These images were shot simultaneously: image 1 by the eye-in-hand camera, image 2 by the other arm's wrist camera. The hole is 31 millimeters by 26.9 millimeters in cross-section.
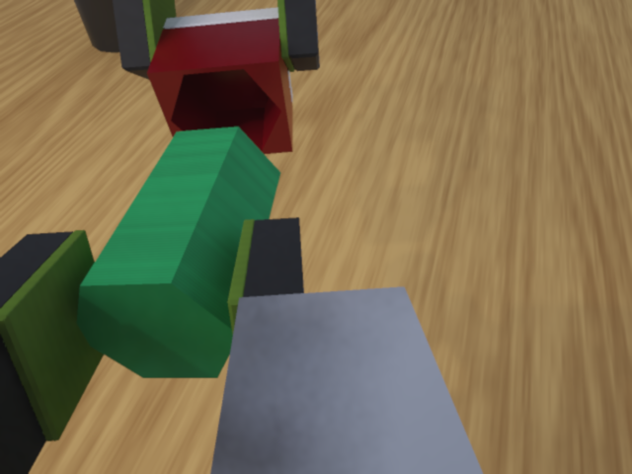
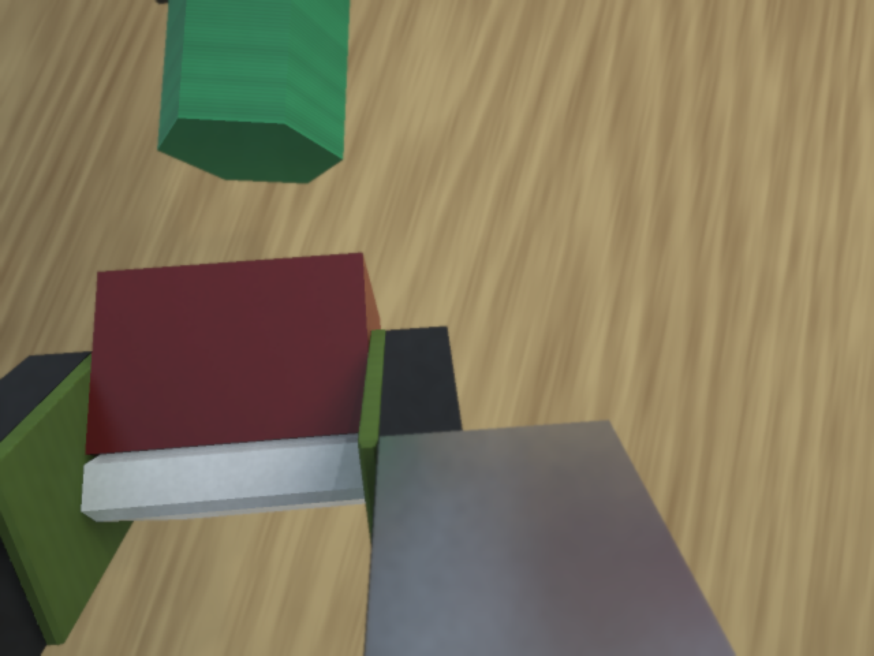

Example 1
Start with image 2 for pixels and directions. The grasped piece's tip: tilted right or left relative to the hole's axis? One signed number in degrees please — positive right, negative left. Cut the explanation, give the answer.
-3.4

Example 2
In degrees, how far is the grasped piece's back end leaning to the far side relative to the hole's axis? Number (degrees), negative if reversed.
-10.8

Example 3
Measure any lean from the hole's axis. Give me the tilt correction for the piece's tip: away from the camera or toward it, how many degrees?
Toward the camera, 10.8°

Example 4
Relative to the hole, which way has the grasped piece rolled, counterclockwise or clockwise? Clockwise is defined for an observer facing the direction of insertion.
counterclockwise

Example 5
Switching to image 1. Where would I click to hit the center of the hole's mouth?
[225, 115]

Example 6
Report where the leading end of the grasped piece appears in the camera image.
[222, 176]

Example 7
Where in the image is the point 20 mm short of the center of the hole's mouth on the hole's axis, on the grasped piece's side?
[218, 164]

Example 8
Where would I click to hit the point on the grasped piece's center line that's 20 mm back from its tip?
[199, 230]

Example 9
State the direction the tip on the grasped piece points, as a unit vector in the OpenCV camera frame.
[0.09, -0.66, 0.74]

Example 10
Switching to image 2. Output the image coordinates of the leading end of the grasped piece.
[251, 155]

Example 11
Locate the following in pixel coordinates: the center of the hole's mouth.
[260, 298]

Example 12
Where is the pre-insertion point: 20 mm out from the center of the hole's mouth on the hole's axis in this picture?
[259, 179]

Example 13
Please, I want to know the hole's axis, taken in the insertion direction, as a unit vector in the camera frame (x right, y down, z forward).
[0.08, 0.96, -0.28]

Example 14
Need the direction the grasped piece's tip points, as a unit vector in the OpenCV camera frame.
[-0.02, 0.99, -0.11]

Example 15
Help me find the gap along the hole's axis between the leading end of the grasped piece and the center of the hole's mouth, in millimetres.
24

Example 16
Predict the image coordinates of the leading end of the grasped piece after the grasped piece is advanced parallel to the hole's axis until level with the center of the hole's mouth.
[251, 299]

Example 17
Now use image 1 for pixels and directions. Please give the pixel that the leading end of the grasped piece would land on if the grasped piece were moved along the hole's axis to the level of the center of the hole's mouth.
[230, 115]

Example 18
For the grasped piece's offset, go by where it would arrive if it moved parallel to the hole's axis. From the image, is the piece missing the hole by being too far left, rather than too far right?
No

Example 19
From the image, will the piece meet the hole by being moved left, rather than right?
Yes

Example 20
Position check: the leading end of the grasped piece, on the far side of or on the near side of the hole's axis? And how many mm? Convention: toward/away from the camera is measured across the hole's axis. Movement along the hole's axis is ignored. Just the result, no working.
0 mm
